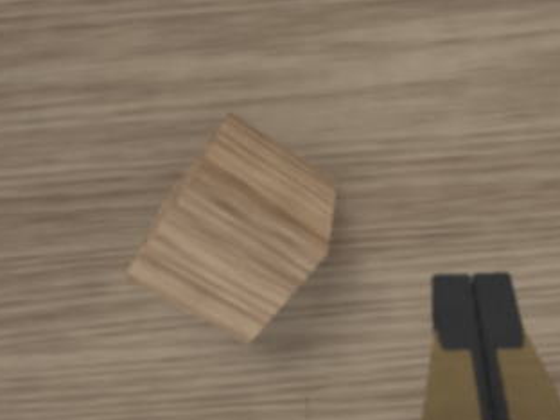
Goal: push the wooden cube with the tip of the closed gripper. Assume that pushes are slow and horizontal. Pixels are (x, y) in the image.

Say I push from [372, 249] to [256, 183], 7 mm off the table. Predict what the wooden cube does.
It slides, and turns counterclockwise by about 40° (seen from above).

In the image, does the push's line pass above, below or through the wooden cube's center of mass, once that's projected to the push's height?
Above it

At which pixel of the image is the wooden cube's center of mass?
[238, 225]

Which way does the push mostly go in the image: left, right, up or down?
left
